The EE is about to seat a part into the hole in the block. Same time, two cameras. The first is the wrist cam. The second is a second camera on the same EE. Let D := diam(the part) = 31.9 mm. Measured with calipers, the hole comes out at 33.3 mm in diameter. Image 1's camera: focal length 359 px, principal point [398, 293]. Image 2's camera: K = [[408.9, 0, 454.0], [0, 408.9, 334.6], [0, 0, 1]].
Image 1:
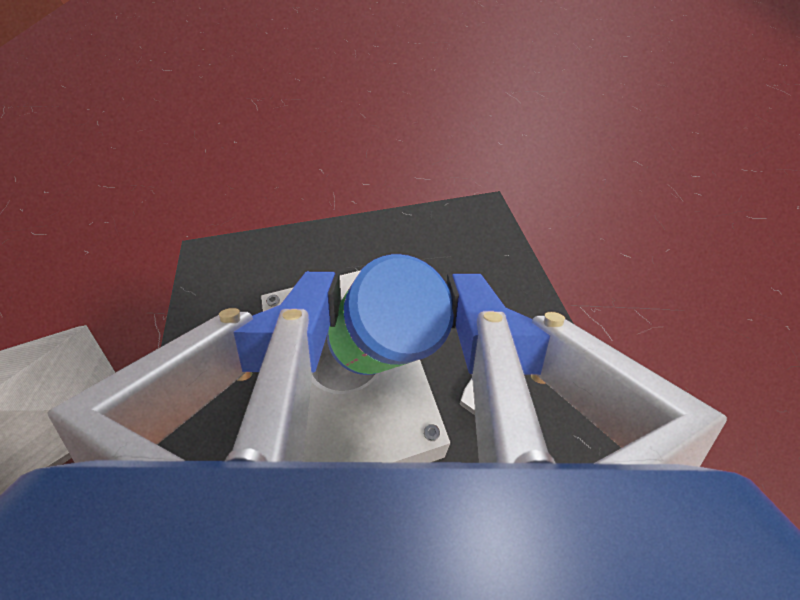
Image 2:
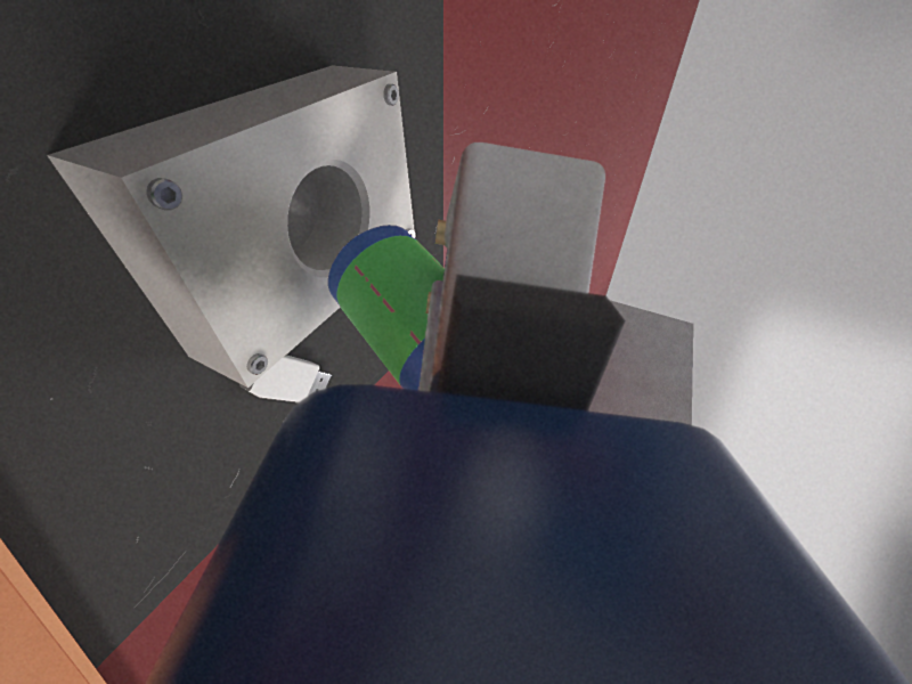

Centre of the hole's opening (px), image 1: [344, 352]
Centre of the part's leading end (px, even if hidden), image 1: [365, 335]
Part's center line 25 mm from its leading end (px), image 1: [381, 323]
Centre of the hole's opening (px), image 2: [333, 221]
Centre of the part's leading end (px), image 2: [370, 263]
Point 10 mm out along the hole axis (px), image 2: [357, 228]
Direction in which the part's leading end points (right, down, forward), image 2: [-0.61, -0.68, 0.39]
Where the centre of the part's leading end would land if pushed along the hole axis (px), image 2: [335, 252]
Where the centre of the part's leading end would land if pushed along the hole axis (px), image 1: [368, 351]

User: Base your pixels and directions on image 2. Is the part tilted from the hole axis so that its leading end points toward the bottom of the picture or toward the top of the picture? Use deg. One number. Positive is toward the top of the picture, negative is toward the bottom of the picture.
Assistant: 25

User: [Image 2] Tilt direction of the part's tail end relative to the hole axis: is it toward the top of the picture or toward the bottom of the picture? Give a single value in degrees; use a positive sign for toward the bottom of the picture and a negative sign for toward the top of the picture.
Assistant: 25

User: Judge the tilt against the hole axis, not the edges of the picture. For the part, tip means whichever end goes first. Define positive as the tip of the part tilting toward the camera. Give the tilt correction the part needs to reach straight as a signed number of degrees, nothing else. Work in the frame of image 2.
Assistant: 9

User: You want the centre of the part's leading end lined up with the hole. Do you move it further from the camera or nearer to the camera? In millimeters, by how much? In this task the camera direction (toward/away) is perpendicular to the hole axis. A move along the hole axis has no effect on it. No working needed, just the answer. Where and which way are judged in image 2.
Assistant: Nearer, 4.6 mm
